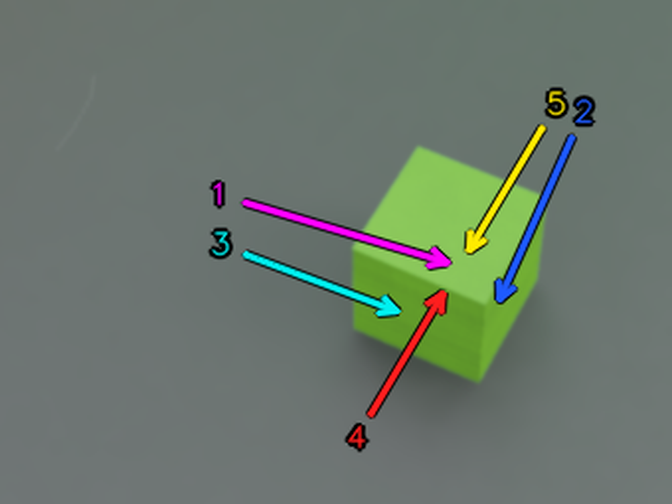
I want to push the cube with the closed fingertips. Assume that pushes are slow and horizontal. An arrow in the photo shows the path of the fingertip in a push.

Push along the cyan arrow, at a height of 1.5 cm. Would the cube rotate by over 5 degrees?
Yes.
